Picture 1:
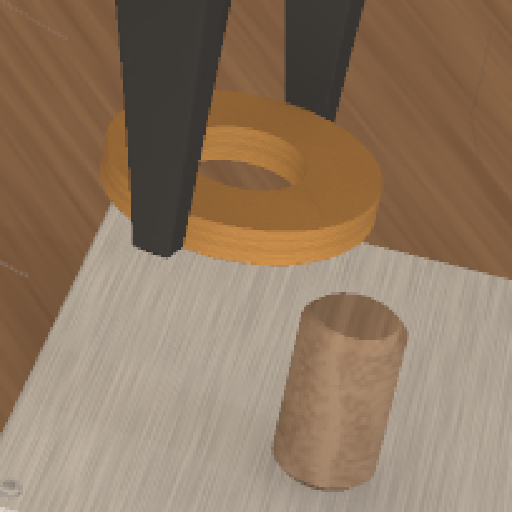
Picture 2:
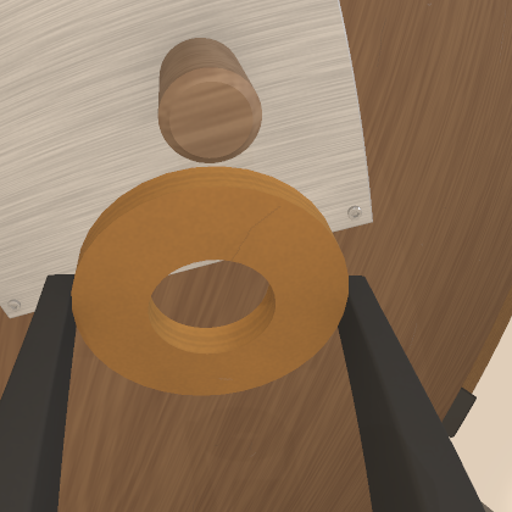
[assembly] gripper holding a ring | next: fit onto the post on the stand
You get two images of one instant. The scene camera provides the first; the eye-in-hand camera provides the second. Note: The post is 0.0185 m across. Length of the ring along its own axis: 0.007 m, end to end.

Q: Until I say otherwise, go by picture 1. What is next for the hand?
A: Move the ring 24.3 mm to the right and 9.8 mm nearer to the camera. Then guide it straight on.
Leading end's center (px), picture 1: (237, 191)
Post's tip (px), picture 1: (356, 315)
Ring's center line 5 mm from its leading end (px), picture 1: (242, 166)
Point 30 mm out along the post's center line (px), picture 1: (392, 164)
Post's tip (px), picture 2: (211, 121)
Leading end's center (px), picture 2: (209, 285)
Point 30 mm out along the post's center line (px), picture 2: (231, 208)
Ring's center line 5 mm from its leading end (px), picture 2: (211, 303)
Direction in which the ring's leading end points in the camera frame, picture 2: [-0.01, -0.67, 0.74]
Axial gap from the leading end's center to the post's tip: 13.1 mm
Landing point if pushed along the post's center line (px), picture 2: (204, 243)
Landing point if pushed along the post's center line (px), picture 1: (224, 256)
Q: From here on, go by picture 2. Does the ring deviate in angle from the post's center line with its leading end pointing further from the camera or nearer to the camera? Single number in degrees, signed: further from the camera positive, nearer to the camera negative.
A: 0
